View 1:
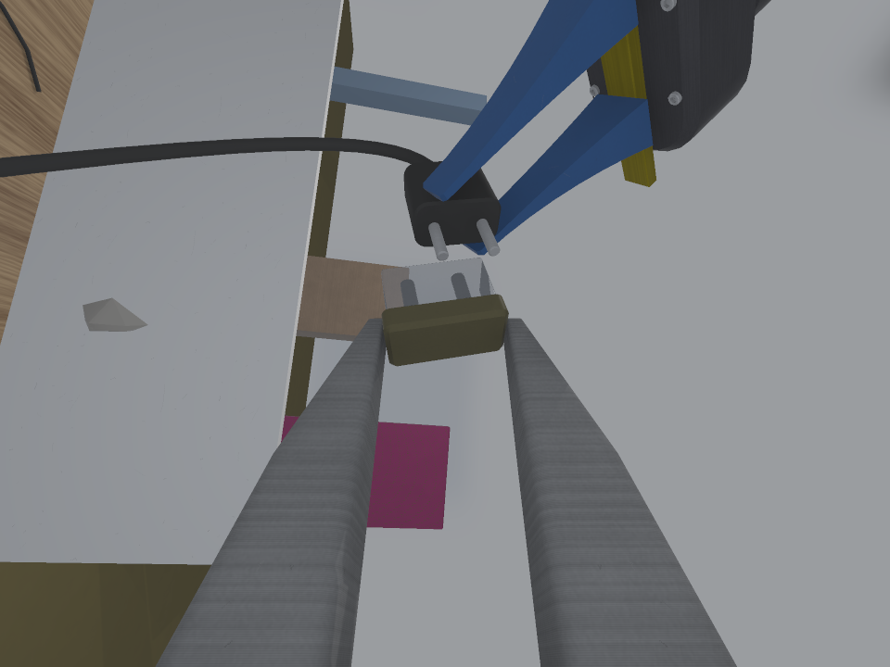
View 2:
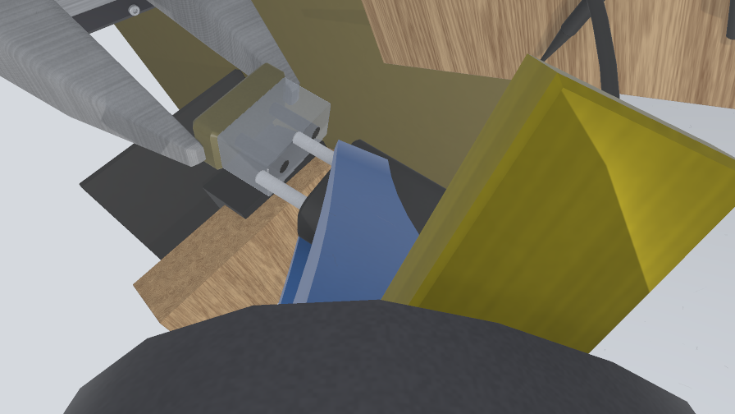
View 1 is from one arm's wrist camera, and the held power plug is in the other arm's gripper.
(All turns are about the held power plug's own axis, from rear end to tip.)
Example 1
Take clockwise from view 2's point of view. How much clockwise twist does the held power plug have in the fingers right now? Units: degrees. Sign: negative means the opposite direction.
-31.9
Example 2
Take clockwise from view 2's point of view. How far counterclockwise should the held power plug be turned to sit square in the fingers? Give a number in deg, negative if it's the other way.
-31.9
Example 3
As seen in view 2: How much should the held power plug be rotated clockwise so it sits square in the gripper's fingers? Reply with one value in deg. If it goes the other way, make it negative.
31.9
